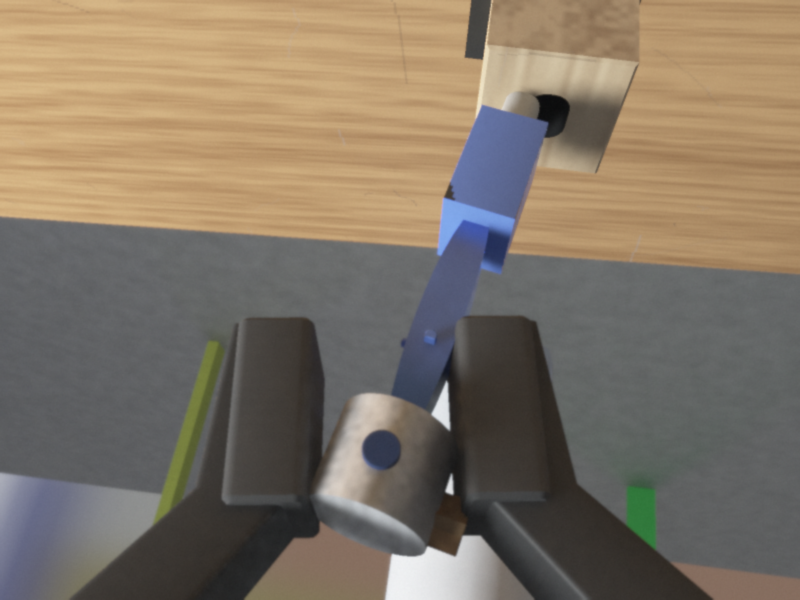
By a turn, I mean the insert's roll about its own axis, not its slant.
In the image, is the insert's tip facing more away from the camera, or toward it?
Away
